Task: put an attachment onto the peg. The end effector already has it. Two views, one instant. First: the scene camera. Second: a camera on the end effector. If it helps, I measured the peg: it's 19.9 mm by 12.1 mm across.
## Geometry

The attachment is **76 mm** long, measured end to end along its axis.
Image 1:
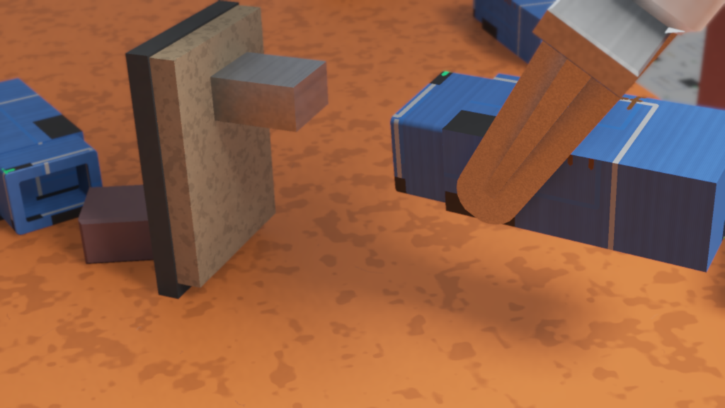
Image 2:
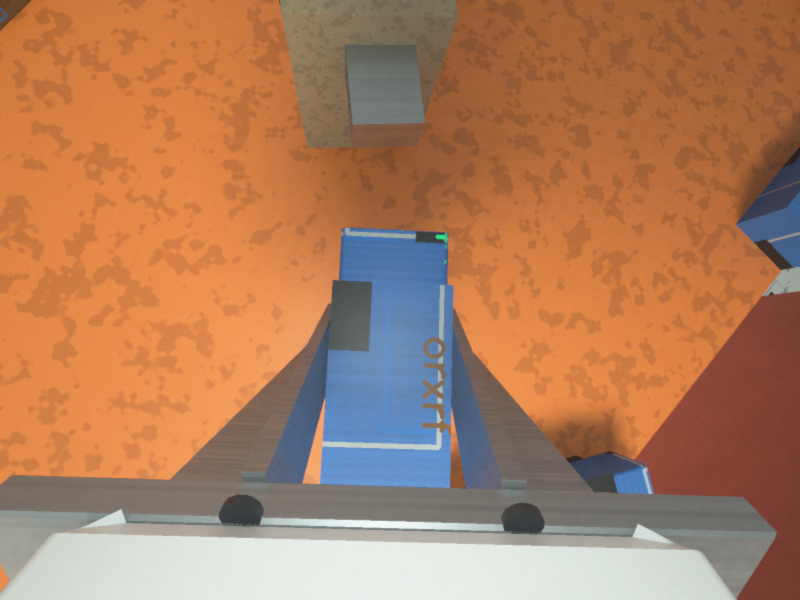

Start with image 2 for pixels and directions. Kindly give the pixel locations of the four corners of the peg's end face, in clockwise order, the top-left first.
(352, 124), (425, 122), (417, 145), (352, 147)
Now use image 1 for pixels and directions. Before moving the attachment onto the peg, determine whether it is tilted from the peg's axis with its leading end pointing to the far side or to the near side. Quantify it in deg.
8° to the far side
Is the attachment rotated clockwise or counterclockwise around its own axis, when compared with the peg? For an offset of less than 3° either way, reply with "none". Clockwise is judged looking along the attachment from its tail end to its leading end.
Counterclockwise
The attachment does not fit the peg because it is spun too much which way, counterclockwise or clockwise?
counterclockwise
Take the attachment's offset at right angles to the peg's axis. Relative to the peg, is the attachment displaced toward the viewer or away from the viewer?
Away from the viewer
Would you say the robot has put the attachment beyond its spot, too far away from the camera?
Yes
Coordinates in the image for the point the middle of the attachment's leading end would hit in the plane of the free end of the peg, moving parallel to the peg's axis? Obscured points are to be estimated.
(312, 115)
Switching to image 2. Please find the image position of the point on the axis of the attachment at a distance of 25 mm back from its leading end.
(391, 326)
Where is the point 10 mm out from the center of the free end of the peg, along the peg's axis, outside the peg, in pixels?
(390, 168)
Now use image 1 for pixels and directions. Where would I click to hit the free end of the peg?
(311, 96)
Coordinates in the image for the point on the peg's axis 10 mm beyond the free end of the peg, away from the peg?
(347, 100)
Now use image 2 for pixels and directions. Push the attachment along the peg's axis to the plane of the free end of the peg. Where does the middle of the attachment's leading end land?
(384, 145)
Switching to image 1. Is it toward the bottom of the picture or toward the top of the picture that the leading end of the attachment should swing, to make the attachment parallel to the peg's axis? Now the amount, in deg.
3° down
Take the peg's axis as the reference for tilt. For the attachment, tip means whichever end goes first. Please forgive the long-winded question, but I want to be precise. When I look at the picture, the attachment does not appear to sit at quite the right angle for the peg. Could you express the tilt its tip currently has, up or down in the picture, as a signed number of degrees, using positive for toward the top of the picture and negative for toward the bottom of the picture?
+3°
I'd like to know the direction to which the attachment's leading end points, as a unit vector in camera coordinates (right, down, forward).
[-0.86, -0.21, 0.47]
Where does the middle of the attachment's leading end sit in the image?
(419, 130)
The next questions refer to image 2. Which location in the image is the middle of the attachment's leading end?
(394, 240)
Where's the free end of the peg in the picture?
(387, 135)
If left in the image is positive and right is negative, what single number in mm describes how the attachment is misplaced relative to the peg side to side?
+1.2 mm
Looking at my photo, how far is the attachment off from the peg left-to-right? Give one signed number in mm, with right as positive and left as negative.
-1.2 mm
